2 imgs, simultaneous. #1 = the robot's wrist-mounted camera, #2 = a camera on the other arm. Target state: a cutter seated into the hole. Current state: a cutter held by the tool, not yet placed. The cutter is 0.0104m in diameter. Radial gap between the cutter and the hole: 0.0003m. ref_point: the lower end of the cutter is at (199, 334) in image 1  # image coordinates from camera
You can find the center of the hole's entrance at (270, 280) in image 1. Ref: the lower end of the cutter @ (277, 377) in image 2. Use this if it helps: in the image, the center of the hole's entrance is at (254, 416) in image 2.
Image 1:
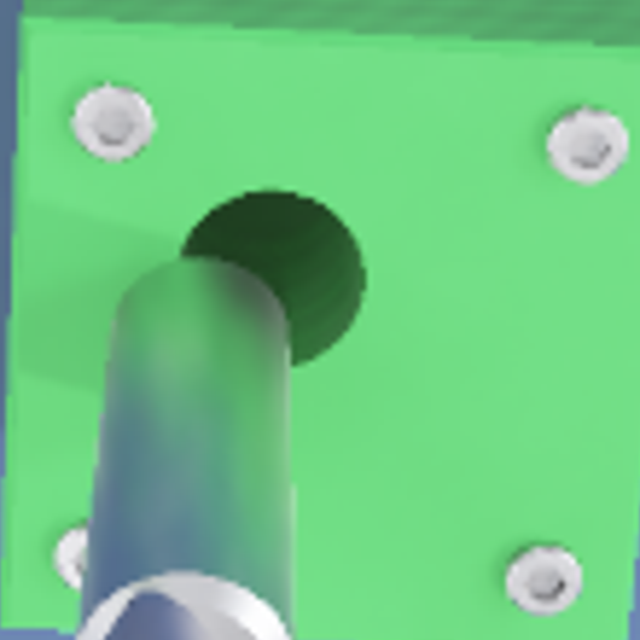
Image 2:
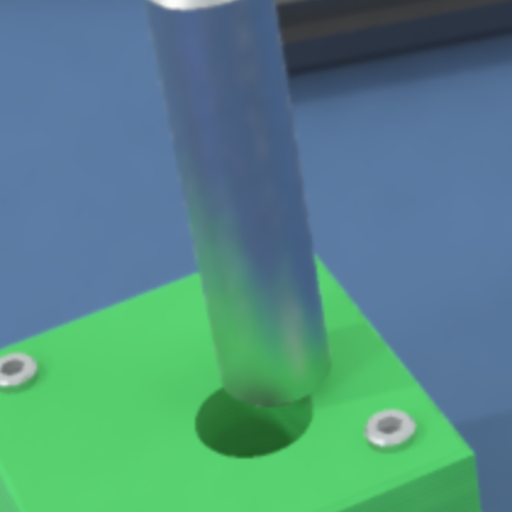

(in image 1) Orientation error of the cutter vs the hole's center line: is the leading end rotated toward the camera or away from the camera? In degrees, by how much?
1.4° toward

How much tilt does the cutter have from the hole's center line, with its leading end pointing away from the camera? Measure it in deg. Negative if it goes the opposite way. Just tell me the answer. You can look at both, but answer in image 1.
-1.4

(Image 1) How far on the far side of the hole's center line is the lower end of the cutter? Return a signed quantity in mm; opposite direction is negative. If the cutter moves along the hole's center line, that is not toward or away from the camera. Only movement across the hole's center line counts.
3.0

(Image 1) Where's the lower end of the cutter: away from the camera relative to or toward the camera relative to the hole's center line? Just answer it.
Away
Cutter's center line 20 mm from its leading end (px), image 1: (193, 478)
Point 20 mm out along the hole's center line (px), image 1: (279, 410)
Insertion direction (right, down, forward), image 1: [0.02, -0.36, 0.93]
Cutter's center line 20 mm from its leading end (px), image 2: (245, 200)
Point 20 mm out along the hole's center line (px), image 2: (217, 244)
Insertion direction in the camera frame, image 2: [0.13, 0.72, 0.69]
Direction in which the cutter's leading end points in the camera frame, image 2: [0.12, 0.74, 0.66]
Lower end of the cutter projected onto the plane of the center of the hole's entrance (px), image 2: (277, 379)
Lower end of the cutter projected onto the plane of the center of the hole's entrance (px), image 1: (199, 333)

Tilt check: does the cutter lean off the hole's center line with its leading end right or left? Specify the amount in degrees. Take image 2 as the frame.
0.7° left

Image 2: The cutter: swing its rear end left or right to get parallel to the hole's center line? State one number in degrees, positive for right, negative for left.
-0.7

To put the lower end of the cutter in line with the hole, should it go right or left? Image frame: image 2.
Left
